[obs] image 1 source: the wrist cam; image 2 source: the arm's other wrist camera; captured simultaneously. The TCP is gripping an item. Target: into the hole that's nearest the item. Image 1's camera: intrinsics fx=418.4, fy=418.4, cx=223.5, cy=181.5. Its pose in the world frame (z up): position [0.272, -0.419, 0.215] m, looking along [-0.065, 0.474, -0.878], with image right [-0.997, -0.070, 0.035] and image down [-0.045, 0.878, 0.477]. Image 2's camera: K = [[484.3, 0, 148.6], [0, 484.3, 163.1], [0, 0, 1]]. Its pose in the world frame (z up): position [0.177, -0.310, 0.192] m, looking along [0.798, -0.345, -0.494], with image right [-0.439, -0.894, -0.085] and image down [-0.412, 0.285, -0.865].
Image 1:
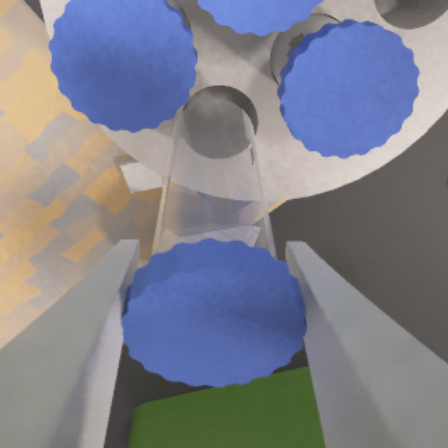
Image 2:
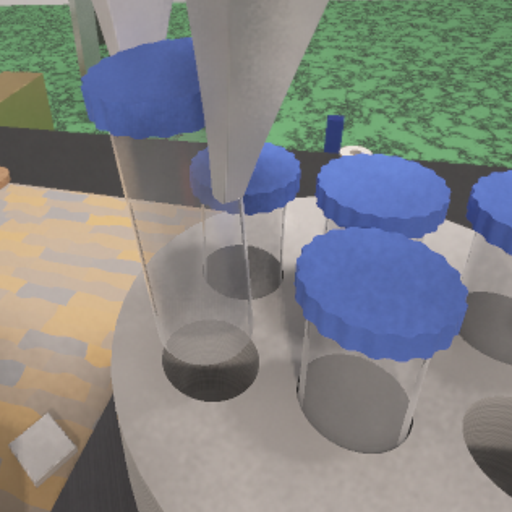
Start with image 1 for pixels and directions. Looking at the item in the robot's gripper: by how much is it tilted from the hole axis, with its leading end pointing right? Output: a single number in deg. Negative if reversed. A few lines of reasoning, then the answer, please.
Leading end at (213, 135)
50 mm back along its center line: (213, 224)
If it were straight, that would be at (216, 210)
The difference has a component of 3.2 px left
At about 3.91 px/mm, that's 3.2 / 3.91 = 0.8 mm
Its rear end leans asin(0.8 / 50) = 1° that way, so its leading end points right
Answer: 1
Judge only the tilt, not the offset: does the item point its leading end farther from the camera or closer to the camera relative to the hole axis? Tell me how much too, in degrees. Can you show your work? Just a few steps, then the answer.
If it were straight, the item would be seen about 22° from end-on
It's seen about 27° from end-on
Its rear end leans 27 - 22 = 5° farther from the camera, so its leading end points closer to the camera
Answer: closer, 5°
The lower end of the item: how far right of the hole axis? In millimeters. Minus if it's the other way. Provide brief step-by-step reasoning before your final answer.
Leading end at (213, 135), hole at (219, 123)
Gap along the axis ≈ 12.2 mm
Pushed straight in, it lands at (213, 123)
Its miss has a component of 6.0 px left
Scale that way ≈ 2.61 px/mm
Offset = 6.0 / 2.61 = 2.3 mm
Answer: -2.3
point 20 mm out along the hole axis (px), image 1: (220, 144)
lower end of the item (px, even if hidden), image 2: (205, 324)
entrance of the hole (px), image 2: (210, 357)
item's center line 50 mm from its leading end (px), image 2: (183, 191)
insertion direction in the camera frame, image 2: [0.09, 0.87, 0.49]
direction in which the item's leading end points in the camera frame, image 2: [0.17, 0.84, 0.52]
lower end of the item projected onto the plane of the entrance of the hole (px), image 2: (206, 351)
